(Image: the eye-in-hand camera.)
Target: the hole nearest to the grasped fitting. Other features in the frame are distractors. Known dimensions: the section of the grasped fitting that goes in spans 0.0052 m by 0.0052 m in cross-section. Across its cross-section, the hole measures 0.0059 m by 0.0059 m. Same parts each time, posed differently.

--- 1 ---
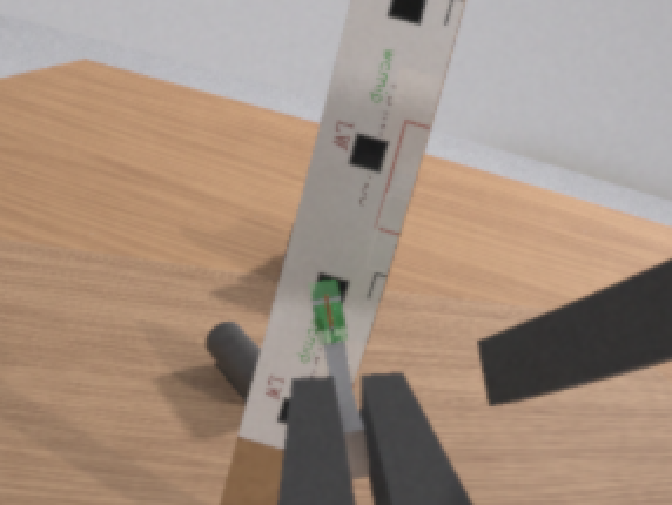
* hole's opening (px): [330, 291]
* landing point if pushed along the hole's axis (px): [327, 282]
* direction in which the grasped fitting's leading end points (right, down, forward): [0.00, -0.25, 0.97]
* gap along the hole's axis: 6.0 mm

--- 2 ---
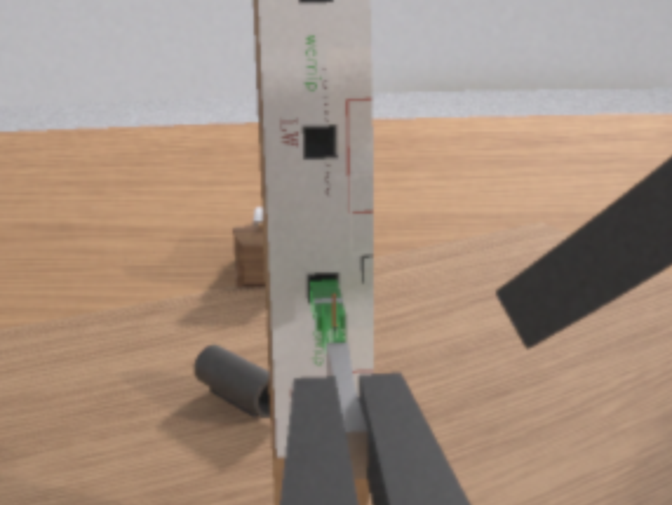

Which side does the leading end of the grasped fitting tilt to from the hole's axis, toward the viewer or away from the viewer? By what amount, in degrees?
0°
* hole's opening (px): [323, 288]
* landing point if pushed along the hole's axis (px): [323, 288]
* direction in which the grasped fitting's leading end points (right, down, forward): [0.00, -0.25, 0.97]
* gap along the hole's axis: 2.7 mm
